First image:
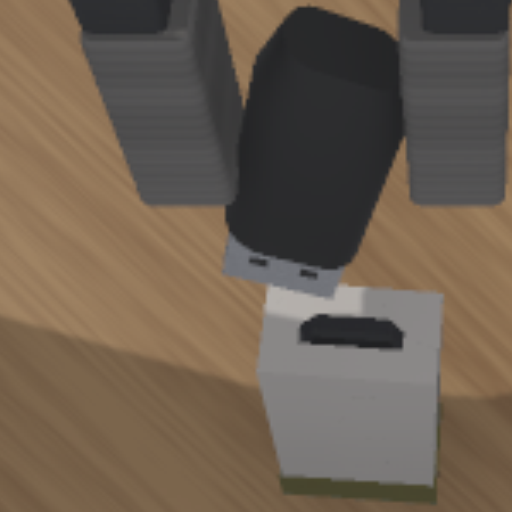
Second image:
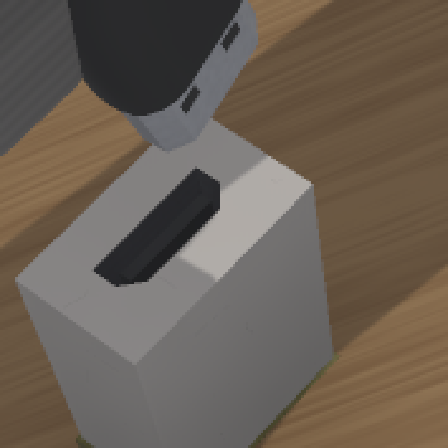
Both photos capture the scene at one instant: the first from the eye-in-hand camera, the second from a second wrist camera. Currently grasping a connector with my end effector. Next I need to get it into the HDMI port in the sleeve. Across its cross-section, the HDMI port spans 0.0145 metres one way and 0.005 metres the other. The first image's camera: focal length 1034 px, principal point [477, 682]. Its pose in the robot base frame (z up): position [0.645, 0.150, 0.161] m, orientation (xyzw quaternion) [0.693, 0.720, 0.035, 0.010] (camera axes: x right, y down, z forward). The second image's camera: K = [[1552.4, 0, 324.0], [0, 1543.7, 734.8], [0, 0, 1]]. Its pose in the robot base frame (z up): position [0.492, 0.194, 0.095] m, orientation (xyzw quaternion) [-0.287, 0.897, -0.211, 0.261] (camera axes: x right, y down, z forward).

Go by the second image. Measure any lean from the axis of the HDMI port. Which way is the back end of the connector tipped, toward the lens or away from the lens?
Toward the lens
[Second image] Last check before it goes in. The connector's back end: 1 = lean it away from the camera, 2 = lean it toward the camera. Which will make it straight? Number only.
1
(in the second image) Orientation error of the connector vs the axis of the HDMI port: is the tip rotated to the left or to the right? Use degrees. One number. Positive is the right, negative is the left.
+15
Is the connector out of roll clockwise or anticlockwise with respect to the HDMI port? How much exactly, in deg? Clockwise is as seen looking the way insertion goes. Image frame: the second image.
Anticlockwise, 3 deg
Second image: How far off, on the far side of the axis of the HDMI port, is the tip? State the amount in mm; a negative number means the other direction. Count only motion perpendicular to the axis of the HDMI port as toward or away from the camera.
+5.4
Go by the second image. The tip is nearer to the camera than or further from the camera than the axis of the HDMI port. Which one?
Further
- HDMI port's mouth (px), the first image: [351, 331]
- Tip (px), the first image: [278, 273]
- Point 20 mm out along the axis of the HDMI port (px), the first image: [341, 227]
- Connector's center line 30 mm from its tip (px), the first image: [331, 96]
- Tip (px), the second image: [208, 82]
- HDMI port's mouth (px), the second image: [164, 231]
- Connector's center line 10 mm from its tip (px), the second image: [164, 19]
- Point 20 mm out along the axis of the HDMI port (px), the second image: [122, 71]
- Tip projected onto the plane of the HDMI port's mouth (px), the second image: [225, 169]
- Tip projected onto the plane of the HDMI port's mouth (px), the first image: [289, 327]
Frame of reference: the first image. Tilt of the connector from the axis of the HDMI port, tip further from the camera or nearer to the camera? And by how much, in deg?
Further, 5 deg
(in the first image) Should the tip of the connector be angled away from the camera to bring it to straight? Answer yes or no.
no
